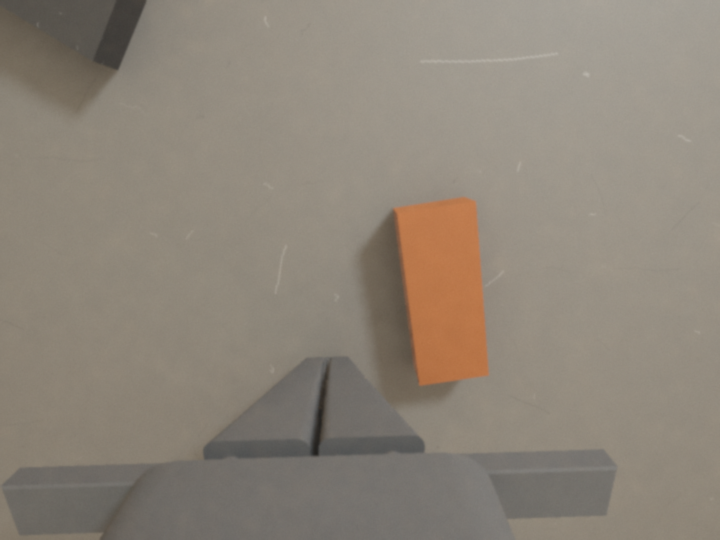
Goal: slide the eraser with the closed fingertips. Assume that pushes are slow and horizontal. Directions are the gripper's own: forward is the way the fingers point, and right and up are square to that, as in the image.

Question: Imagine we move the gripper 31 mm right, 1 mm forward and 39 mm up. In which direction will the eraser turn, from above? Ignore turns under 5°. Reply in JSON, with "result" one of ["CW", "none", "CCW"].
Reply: {"result": "CW"}
